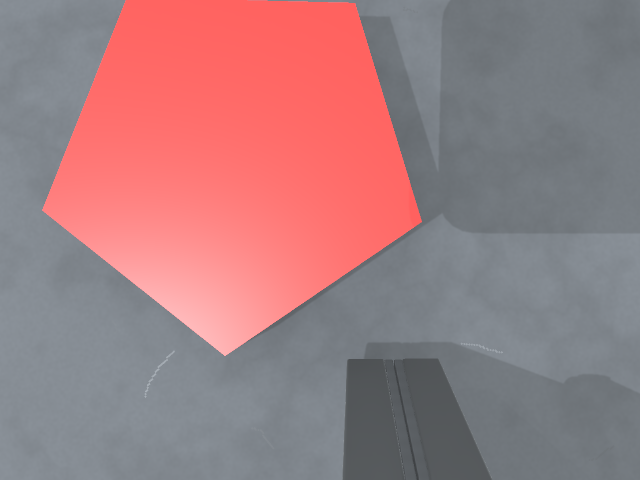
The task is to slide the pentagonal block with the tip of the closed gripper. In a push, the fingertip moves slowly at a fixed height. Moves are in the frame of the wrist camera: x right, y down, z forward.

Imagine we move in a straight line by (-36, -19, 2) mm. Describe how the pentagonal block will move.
It slides, and turns clockwise by about 40° (seen from above).

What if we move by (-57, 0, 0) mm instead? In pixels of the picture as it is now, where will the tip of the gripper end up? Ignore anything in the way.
(24, 386)
